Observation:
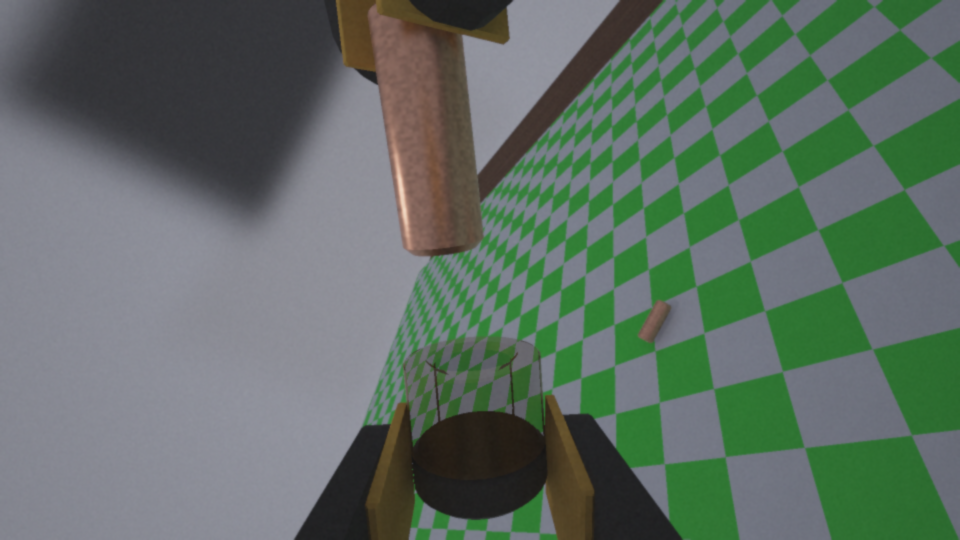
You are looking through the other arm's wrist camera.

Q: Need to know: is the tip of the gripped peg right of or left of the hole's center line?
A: left

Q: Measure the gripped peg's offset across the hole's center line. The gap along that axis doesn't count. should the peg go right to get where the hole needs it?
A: yes

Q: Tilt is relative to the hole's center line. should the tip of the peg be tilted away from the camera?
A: no

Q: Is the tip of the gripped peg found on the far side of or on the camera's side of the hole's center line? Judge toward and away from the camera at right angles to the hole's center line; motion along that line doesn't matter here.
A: camera's side

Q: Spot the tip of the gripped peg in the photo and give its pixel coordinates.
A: (444, 249)

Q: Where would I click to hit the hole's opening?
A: (471, 354)

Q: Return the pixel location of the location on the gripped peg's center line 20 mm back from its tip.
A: (429, 129)

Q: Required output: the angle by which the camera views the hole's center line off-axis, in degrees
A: 72

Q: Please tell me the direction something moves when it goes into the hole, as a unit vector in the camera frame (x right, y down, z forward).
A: [0.07, 0.99, 0.10]

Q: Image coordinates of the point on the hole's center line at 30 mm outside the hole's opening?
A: (459, 189)

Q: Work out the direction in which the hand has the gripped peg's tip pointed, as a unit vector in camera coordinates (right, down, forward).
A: [0.11, 0.97, 0.22]

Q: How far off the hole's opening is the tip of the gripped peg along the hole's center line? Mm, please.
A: 19.7 mm

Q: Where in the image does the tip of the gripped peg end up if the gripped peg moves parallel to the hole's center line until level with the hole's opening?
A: (453, 359)
